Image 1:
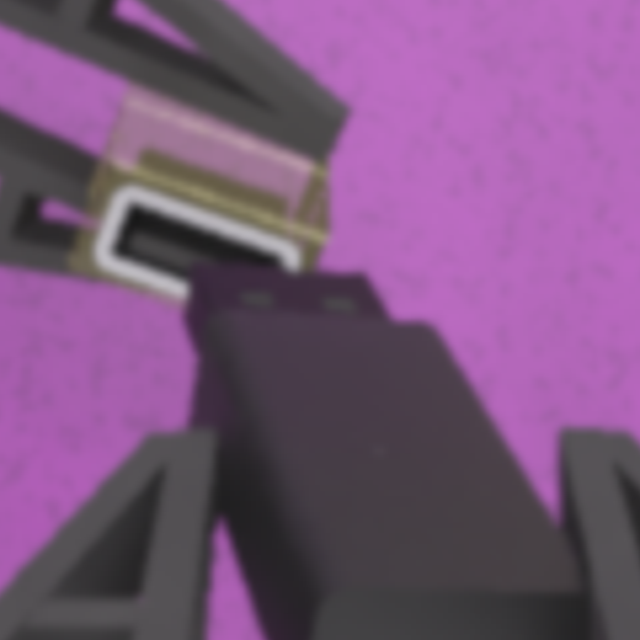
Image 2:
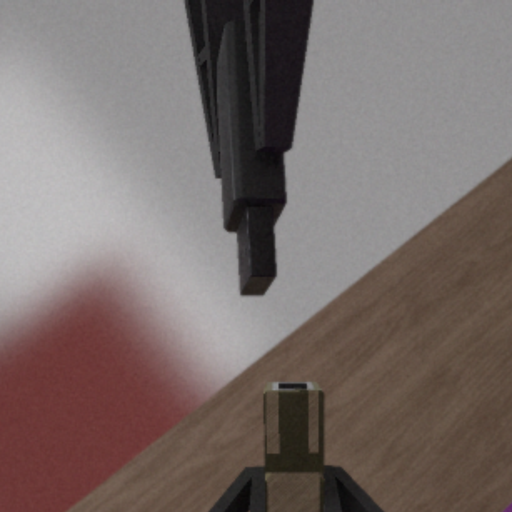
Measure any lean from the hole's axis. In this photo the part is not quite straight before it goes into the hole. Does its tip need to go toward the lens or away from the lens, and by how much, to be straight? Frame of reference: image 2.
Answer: Away from the lens, 13.0°

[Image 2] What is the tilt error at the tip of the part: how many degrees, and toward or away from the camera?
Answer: 13.0° toward the camera

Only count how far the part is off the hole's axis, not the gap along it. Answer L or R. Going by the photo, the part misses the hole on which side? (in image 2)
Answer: L

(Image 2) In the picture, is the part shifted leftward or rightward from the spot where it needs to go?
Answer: It's shifted leftward.

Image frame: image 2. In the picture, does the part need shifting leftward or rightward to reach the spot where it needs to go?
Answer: It needs shifting rightward.

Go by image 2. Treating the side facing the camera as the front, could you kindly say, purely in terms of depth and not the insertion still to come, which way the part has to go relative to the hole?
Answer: Toward the front

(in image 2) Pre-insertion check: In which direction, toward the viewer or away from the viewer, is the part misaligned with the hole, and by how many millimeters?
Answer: Away from the viewer, 4 mm

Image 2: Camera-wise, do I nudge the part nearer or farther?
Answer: nearer

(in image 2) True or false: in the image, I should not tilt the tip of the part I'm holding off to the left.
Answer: False

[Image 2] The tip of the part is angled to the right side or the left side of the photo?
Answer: It is angled to the right side.

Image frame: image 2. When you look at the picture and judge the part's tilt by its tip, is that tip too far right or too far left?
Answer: The tip is too far right.
